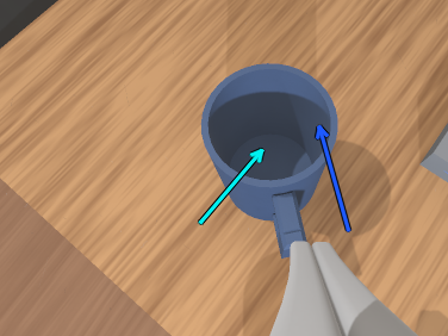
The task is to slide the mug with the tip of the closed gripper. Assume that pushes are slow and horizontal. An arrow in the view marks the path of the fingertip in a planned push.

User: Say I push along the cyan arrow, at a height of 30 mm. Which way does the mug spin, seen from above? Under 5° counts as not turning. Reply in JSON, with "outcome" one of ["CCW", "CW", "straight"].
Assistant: {"outcome": "CW"}
